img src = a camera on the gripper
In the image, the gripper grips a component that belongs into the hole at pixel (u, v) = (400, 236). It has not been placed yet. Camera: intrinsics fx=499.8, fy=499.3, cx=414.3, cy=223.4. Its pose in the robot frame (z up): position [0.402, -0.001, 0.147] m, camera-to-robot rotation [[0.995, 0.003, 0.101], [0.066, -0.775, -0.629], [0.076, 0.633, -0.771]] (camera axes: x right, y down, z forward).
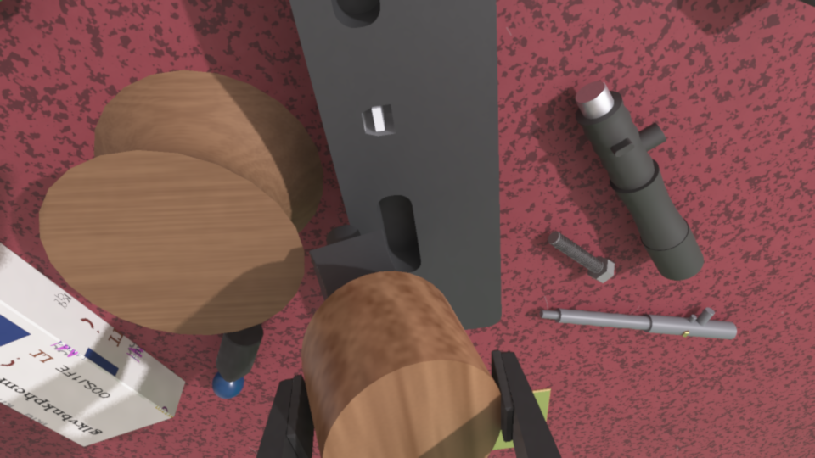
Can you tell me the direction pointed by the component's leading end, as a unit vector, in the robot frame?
[-0.25, -0.09, -0.96]

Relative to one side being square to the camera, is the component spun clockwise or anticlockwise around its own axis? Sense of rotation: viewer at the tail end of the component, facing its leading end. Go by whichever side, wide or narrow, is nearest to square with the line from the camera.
Clockwise

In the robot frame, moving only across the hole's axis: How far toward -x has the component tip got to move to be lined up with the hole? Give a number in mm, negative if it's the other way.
-15.3

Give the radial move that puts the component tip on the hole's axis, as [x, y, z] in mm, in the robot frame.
[15.3, 8.4, 0.0]

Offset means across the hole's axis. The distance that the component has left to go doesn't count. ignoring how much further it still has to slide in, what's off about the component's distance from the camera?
it's too far

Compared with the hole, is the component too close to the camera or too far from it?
Too far

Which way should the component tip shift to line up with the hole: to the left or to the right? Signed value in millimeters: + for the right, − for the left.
15.6

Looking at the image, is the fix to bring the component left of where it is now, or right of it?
The fix is to bring it right.

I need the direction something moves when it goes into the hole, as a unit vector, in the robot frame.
[0.00, 0.00, -1.00]

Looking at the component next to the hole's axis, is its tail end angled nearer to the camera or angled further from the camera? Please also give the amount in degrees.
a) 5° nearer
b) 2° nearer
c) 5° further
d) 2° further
a

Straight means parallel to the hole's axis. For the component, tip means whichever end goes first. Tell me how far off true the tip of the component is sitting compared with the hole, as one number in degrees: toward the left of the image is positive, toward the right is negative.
15°

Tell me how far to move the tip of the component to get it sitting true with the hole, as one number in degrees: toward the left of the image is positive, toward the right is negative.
-15°

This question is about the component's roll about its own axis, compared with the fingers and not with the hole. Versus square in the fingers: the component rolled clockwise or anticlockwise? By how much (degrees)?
0°

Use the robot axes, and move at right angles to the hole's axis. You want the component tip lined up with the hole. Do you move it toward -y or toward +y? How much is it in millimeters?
+y, 8.4 mm
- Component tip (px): [349, 264]
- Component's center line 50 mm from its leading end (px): [399, 395]
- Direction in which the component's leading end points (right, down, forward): [-0.33, -0.54, 0.77]
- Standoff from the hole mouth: 3.2 mm
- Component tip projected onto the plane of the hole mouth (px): [349, 257]
